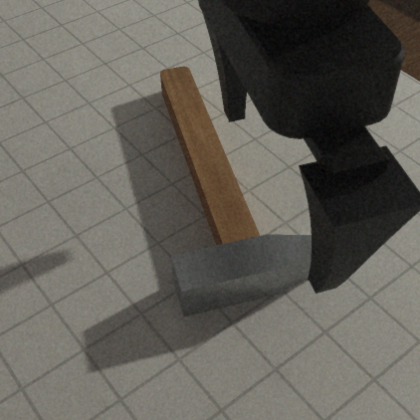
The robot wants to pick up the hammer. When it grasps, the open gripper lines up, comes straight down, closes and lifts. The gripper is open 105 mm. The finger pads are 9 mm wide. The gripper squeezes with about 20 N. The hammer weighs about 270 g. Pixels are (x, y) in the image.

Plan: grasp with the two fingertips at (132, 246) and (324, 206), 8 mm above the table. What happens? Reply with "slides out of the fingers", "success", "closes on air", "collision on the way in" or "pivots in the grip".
success
